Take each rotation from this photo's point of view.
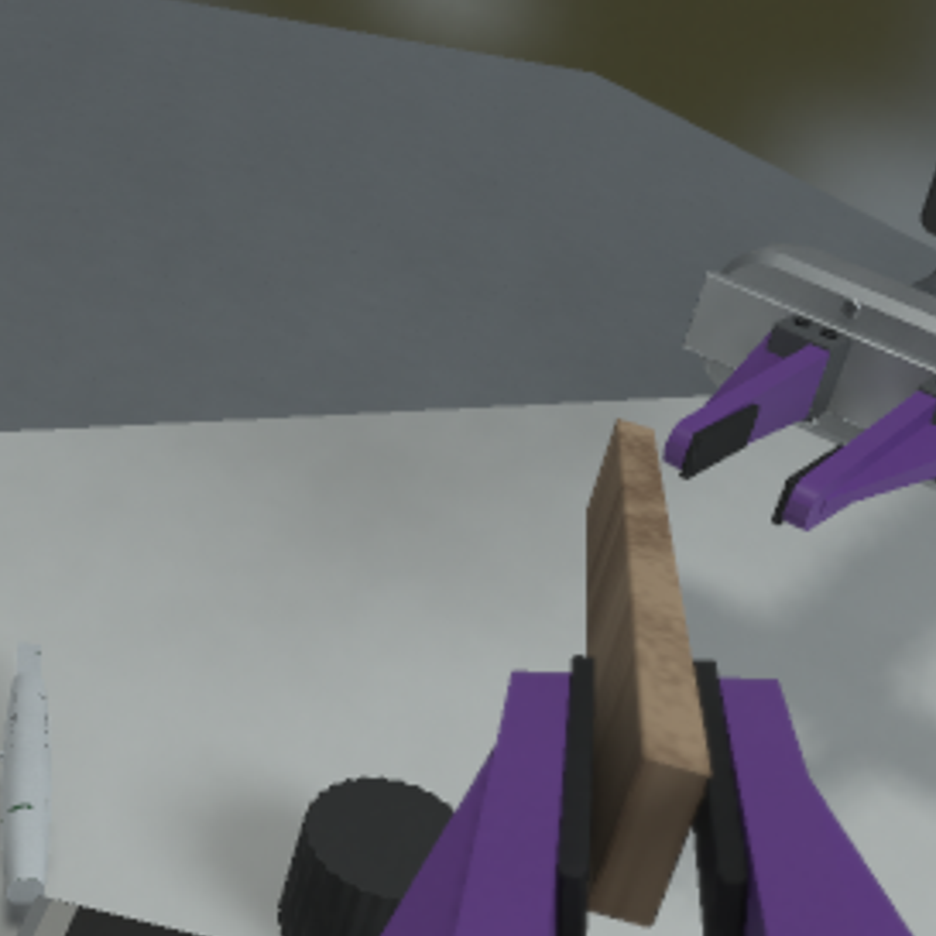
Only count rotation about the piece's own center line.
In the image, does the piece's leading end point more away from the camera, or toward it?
away
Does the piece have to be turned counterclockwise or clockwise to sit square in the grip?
counterclockwise
